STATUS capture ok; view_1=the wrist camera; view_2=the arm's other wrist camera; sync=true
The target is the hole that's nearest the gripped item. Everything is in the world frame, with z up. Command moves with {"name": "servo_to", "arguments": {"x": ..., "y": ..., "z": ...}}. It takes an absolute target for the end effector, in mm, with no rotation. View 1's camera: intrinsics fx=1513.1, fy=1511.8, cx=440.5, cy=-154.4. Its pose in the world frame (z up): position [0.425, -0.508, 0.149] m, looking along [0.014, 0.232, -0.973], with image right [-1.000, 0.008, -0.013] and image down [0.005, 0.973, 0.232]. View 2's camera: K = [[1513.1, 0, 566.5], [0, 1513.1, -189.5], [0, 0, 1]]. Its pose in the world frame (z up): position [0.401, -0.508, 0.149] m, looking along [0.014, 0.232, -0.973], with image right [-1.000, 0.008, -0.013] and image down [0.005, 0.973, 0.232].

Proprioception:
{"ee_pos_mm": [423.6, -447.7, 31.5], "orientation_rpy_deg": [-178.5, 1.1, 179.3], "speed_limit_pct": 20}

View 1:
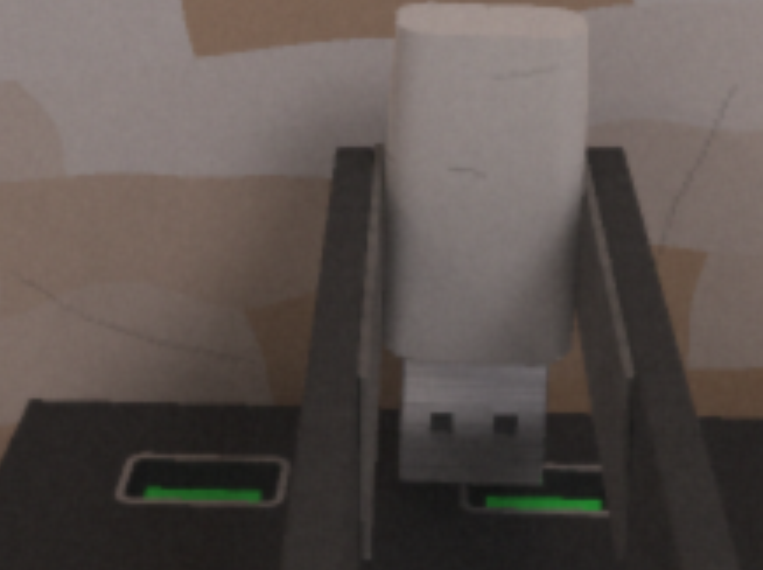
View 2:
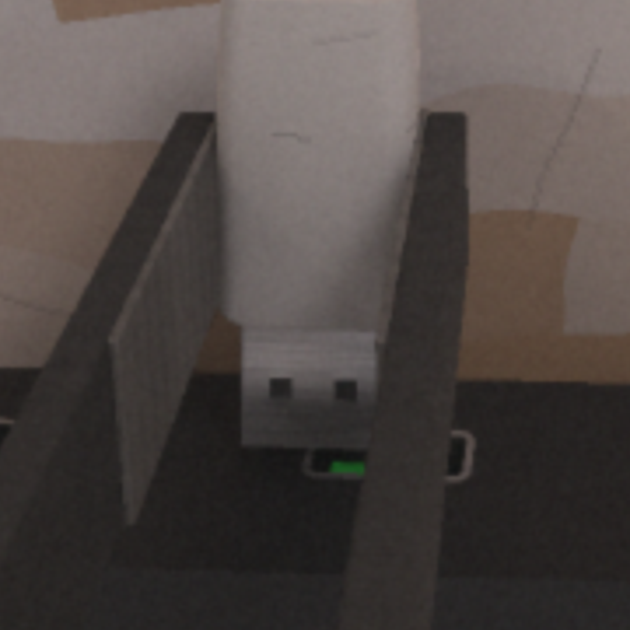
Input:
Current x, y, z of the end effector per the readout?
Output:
[423.6, -447.7, 31.5]
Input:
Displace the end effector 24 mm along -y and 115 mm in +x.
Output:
{"name": "servo_to", "arguments": {"x": 538.6, "y": -471.7, "z": 31.5}}
